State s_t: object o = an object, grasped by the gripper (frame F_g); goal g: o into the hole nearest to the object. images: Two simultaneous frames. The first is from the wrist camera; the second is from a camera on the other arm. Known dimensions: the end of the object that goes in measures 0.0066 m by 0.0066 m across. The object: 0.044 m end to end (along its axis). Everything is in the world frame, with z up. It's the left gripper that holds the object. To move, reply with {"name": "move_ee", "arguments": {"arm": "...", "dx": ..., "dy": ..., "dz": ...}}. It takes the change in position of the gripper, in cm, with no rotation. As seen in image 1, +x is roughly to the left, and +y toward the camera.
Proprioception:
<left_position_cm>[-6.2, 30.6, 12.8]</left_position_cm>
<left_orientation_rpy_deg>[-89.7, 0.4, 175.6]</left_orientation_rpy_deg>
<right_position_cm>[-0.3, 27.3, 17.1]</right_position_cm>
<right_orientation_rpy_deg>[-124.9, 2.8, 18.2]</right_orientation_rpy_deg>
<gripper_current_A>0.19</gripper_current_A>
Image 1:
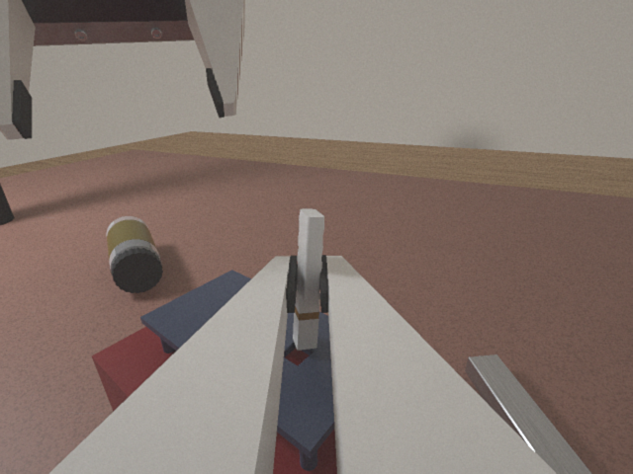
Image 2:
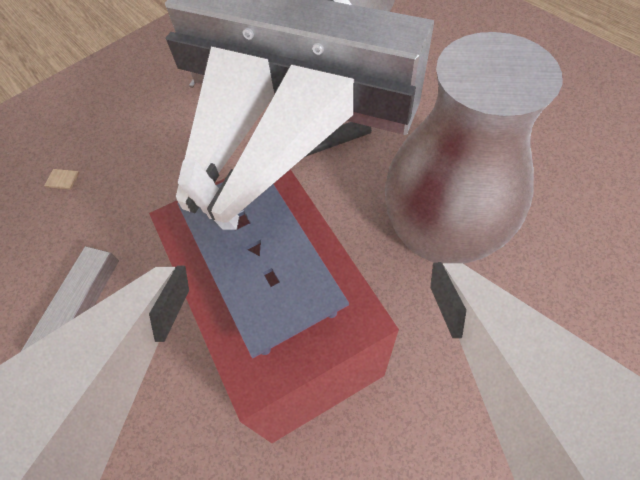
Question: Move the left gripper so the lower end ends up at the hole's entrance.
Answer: {"name": "move_ee", "arguments": {"arm": "left", "dx": 0.3, "dy": 0.3, "dz": -0.1}}
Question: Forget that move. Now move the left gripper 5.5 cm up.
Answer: {"name": "move_ee", "arguments": {"arm": "left", "dx": 0.0, "dy": 0.0, "dz": 5.5}}
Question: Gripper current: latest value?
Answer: 0.19 A
